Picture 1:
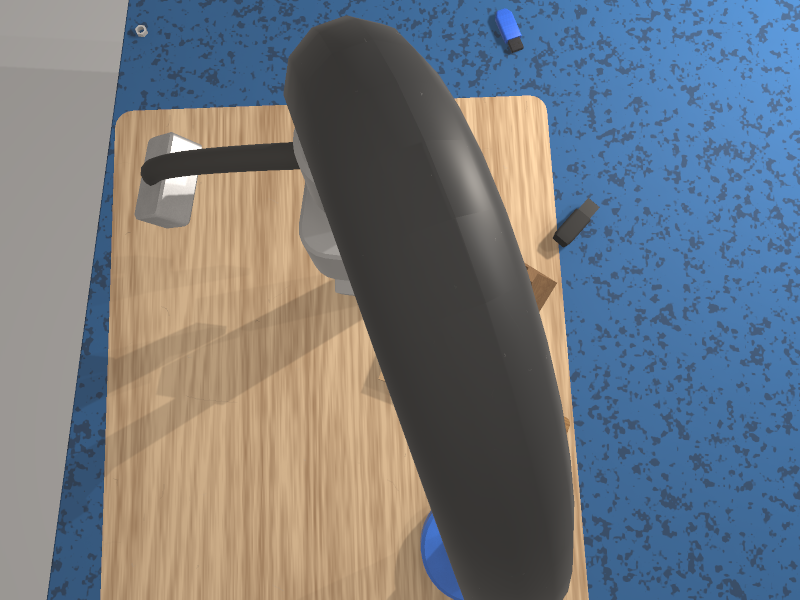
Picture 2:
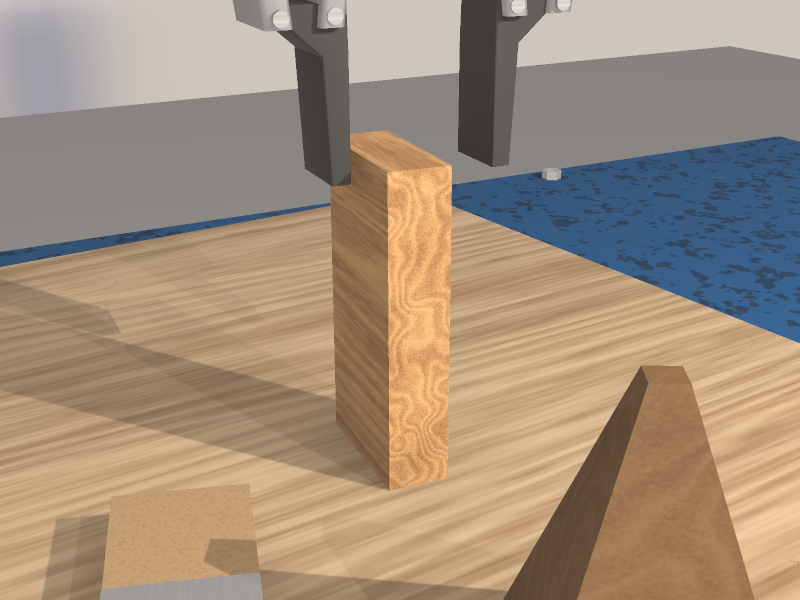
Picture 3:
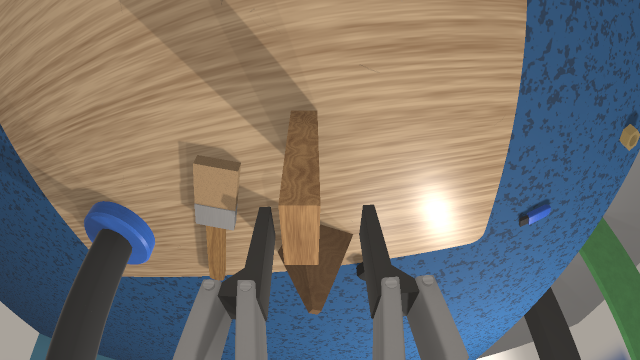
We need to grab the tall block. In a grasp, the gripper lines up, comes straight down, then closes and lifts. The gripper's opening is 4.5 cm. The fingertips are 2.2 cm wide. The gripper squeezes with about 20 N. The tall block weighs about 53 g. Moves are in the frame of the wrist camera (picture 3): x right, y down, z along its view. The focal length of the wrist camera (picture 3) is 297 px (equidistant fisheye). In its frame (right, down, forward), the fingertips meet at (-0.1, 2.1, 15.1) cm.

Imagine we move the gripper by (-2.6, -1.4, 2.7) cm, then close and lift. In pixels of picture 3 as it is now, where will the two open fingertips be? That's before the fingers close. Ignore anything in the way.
(238, 192) and (311, 191)

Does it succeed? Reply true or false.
false

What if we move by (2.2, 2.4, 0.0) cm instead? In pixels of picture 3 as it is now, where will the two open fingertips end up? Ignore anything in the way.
(315, 267) and (399, 263)

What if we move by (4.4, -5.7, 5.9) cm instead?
(348, 131) and (408, 131)

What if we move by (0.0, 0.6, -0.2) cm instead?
(273, 235) and (361, 233)

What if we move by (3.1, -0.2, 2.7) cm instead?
(332, 212) and (404, 210)

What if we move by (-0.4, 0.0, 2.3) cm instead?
(273, 216) and (349, 215)

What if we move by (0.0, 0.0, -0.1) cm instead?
(273, 222) and (361, 220)

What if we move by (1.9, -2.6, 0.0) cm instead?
(311, 171) and (397, 169)

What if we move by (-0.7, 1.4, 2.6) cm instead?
(268, 239) and (342, 238)
